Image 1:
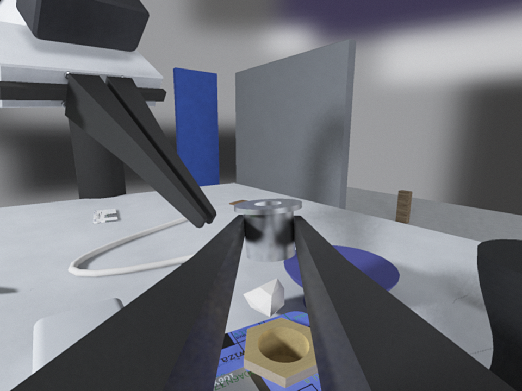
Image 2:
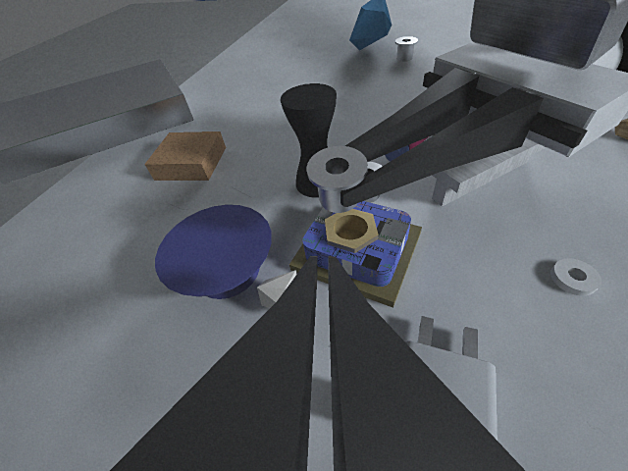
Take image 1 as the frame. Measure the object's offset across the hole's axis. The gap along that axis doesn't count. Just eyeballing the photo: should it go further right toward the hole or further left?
It should go further right.

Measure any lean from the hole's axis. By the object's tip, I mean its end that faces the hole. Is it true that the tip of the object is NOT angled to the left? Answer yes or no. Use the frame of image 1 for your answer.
yes

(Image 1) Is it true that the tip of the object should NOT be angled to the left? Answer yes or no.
no

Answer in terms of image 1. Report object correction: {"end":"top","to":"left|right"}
{"end":"top","to":"right"}

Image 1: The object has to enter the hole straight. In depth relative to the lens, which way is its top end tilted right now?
Away from the lens

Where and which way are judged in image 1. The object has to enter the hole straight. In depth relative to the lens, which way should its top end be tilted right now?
Toward the lens

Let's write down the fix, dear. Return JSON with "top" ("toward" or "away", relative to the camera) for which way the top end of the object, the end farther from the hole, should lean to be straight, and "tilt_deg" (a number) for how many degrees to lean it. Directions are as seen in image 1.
{"top": "toward", "tilt_deg": 4}

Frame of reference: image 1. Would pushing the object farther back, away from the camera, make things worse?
Yes

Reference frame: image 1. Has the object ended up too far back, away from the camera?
Yes

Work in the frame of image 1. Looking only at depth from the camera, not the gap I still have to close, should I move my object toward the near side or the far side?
Toward the near side.
